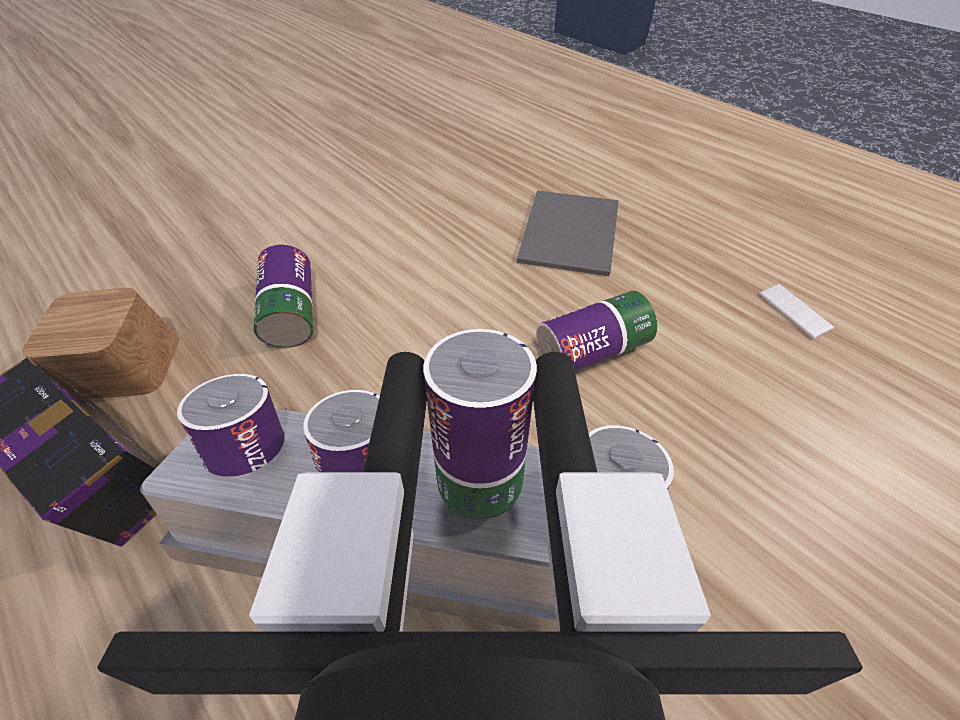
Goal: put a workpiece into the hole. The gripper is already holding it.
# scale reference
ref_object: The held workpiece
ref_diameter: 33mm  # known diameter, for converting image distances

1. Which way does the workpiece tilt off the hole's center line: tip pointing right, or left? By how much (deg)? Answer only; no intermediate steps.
1 degree right
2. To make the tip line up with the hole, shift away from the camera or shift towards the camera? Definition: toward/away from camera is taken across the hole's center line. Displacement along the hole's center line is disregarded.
away
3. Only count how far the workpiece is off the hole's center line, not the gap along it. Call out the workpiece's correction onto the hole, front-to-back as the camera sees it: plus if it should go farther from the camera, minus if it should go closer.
+6.3 mm
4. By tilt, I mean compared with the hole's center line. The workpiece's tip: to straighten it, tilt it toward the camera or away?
Toward, by 5°.
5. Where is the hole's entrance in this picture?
(479, 483)
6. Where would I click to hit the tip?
(479, 478)
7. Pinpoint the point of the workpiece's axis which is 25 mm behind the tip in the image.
(479, 439)
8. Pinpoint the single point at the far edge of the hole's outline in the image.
(480, 451)
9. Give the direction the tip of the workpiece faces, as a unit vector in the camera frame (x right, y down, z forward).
[0.00, 0.73, 0.68]
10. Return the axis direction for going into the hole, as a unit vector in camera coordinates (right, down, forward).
[-0.02, 0.79, 0.61]
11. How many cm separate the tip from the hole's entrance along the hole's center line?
1.12 cm
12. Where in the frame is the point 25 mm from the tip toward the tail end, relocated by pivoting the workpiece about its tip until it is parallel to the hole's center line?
(481, 433)
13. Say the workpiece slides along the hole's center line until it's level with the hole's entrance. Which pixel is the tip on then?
(479, 496)
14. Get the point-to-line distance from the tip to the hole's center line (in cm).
0.63
